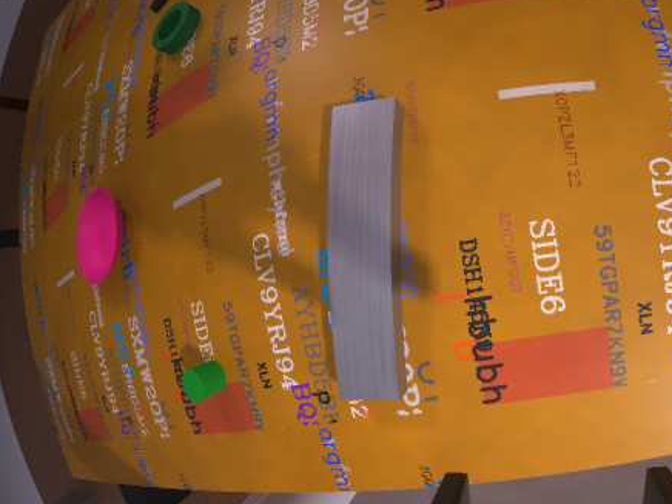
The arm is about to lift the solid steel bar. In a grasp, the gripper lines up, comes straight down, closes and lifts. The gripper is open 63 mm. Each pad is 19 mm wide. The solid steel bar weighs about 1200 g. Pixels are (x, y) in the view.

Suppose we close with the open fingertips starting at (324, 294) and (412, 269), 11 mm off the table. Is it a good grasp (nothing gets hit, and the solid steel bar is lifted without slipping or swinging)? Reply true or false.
false
